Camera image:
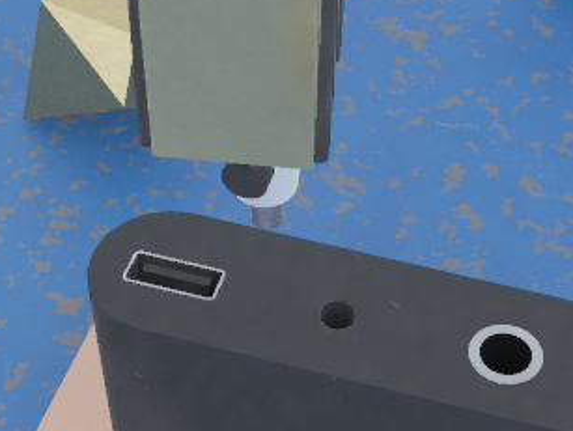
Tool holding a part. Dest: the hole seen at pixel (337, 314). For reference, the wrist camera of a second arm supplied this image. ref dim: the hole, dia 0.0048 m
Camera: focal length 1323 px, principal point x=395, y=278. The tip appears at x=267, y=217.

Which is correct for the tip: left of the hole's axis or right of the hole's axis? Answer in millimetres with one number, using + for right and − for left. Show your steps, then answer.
Tip at x=267, y=217, hole at x=337, y=314
Gap along the axis ≈ 19.4 mm
Pushed straight in, it lands at x=269, y=318
Its miss has a component of 68.0 px left
Scale that way ≈ 7.51 px/mm
Offset = 68.0 / 7.51 = 9.1 mm
Answer: -9.1
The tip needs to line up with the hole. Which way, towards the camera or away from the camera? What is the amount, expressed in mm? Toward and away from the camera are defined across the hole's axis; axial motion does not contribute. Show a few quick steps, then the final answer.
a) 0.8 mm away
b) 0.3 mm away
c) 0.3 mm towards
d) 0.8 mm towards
Tip at x=267, y=217, hole at x=337, y=314
Gap along the axis ≈ 19.4 mm
Pushed straight in, it lands at x=269, y=318
Its miss has a component of 4.8 px towards the camera
Scale that way ≈ 5.78 px/mm
Offset = 4.8 / 5.78 = 0.8 mm
Answer: a
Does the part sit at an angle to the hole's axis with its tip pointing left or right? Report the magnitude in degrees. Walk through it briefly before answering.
Tip at x=267, y=217
10 mm back along its center line: x=263, y=158
If it were straight, that would be at x=267, y=158
The difference has a component of 3.5 px left
At about 8.63 px/mm, that's 3.5 / 8.63 = 0.4 mm
Its back end leans asin(0.4 / 10) = 2° that way, so its tip points right
Answer: 2° right
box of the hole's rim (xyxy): [319, 300, 355, 328]
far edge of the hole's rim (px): x=337, y=300
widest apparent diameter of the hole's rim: 36 px
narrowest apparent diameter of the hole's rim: 28 px
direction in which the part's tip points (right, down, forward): [-0.02, 0.65, 0.76]
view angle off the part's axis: 44°
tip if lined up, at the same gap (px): x=342, y=213
